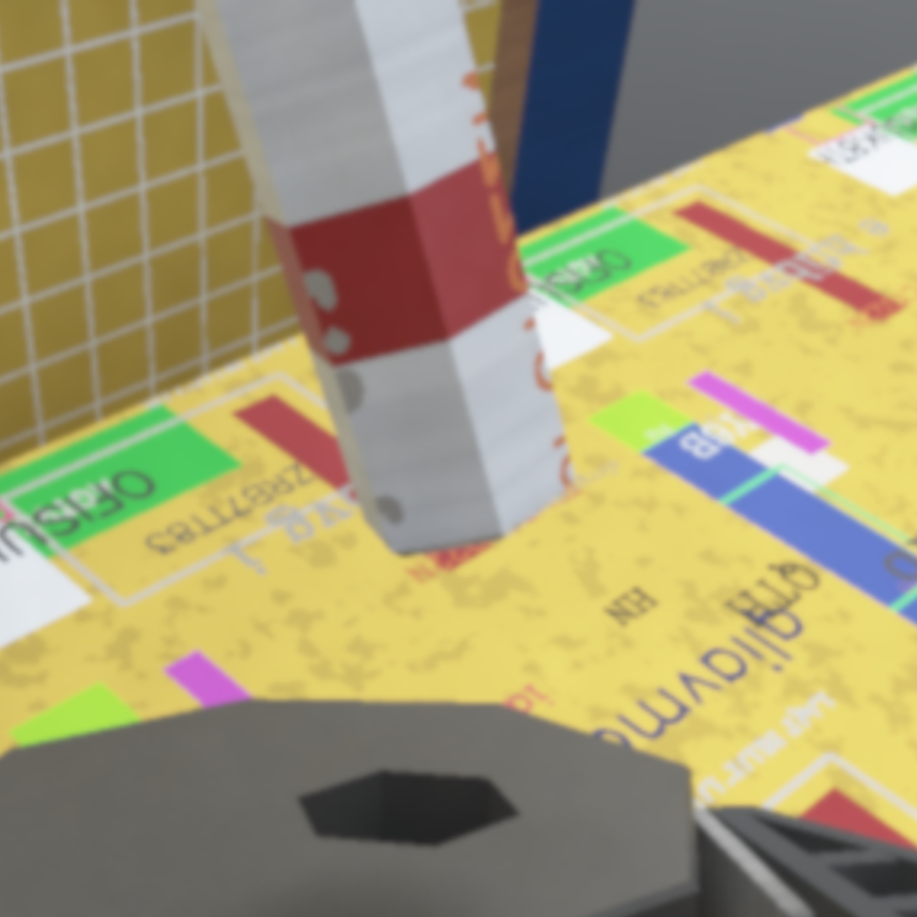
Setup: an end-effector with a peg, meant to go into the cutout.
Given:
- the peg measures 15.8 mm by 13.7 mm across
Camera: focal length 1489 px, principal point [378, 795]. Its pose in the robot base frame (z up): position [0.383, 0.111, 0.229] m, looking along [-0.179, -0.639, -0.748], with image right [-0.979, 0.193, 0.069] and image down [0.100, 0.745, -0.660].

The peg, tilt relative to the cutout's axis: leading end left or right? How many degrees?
15 deg right
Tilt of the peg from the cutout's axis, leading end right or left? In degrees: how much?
15 deg right
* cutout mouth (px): [406, 805]
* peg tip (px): [470, 512]
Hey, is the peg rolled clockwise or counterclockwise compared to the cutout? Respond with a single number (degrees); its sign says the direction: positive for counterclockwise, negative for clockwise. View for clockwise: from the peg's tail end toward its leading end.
1
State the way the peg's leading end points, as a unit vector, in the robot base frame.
[-0.29, 0.35, -0.89]
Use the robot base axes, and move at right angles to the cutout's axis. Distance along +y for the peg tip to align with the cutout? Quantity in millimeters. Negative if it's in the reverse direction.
-3.2
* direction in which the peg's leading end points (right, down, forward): [0.29, 0.82, 0.50]
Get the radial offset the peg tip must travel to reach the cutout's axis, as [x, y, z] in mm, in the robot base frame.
[4.5, -3.2, -1.8]
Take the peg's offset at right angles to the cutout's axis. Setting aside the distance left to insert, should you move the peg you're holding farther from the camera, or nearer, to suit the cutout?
Farther
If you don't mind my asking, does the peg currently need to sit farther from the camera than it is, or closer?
farther
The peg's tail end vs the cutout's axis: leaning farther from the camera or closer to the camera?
closer
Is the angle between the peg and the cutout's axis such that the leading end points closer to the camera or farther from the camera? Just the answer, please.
farther
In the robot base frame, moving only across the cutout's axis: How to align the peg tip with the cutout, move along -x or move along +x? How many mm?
4.5 mm +x
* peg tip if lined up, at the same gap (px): [397, 509]
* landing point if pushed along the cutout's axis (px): [474, 815]
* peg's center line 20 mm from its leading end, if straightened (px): [466, 208]
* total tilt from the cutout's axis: 19 deg
